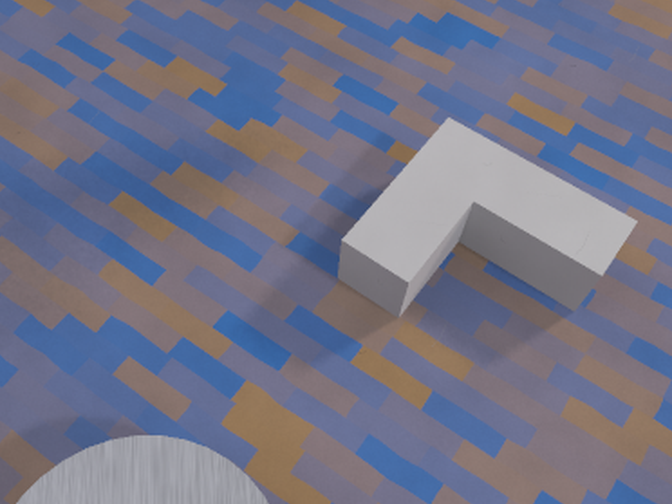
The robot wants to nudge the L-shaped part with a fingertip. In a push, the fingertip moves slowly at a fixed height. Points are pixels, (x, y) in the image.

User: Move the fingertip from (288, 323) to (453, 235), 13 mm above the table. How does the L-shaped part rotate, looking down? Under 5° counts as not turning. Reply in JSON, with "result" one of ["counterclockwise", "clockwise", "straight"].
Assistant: {"result": "straight"}

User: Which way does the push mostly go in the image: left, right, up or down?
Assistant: right
